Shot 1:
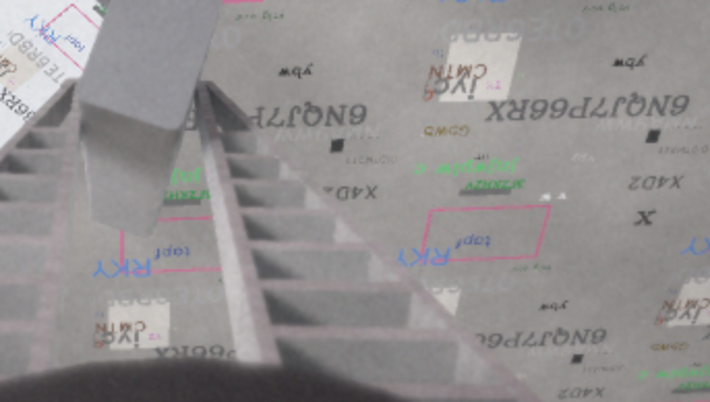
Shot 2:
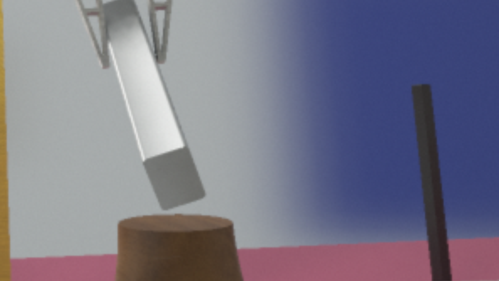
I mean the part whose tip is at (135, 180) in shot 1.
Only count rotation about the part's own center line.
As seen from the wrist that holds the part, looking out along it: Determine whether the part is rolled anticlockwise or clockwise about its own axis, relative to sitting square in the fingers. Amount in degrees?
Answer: Clockwise, 18°
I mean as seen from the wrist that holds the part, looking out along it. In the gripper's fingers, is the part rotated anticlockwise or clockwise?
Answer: Clockwise
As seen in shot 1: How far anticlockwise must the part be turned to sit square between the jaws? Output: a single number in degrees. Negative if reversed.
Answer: 18
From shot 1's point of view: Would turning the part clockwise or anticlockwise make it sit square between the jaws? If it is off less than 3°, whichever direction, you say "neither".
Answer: Anticlockwise
